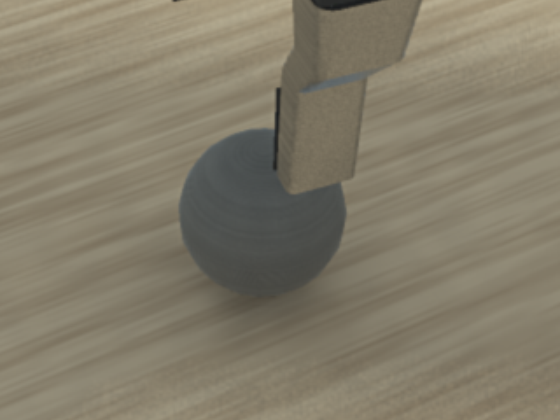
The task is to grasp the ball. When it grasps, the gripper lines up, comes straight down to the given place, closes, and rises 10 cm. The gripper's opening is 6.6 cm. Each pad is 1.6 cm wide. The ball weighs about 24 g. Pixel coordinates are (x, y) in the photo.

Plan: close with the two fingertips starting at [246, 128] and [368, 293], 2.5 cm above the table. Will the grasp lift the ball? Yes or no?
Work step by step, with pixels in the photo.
Way in: clear.
The fingers overlap it by 1.7 cm from their tips.
Width at the pads: 4.0 cm
Once gripped, the pads press on it about 10° from head-on.
Weight: about 24 g
Center of mass: [262, 213], 0.8 cm horizontally from the middle of where it's gripped
The pads can hold that.
Answer: Yes
